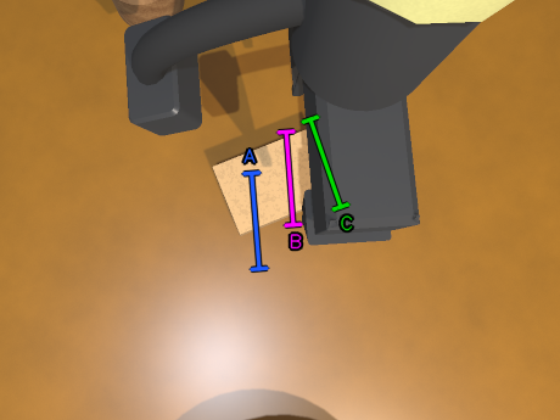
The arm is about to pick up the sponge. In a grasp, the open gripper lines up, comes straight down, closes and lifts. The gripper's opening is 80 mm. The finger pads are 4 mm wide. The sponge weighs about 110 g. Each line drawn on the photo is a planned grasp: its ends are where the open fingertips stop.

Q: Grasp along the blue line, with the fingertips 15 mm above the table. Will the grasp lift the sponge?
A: No
